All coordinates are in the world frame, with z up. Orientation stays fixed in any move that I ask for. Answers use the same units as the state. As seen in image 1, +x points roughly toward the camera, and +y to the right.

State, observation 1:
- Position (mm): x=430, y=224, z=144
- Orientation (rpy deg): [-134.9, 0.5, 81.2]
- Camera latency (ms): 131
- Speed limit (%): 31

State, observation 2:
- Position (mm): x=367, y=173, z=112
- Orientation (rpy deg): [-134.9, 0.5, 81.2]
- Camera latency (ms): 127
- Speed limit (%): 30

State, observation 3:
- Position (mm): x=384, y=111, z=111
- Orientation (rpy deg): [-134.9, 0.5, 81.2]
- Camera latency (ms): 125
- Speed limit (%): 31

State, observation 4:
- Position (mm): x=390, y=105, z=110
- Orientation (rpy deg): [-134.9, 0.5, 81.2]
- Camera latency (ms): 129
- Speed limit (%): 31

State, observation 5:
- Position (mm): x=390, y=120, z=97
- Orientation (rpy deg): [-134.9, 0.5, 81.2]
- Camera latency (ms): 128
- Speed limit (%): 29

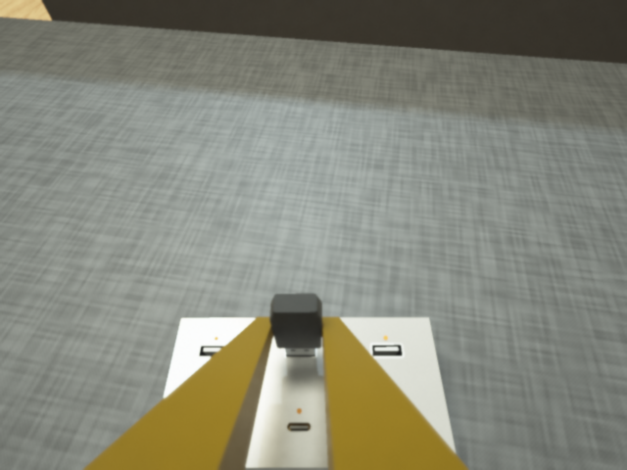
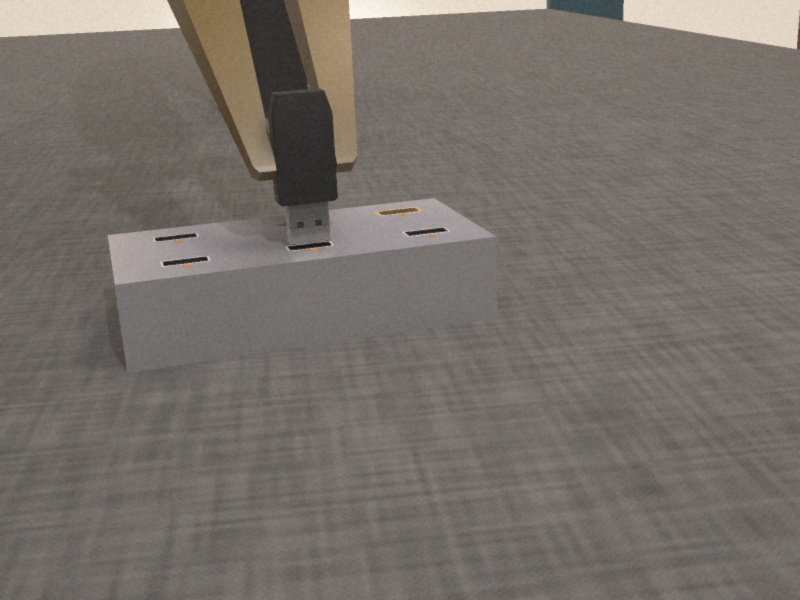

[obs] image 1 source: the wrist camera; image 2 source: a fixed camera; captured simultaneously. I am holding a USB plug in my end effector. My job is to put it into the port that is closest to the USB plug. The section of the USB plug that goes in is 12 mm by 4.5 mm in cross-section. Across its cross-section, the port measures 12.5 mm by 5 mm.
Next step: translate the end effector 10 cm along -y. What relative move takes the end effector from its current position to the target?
x=0, y=-100, z=0
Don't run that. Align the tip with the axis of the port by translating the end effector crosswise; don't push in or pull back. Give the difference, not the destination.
x=0, y=0, z=0
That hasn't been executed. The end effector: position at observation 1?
x=430, y=224, z=144
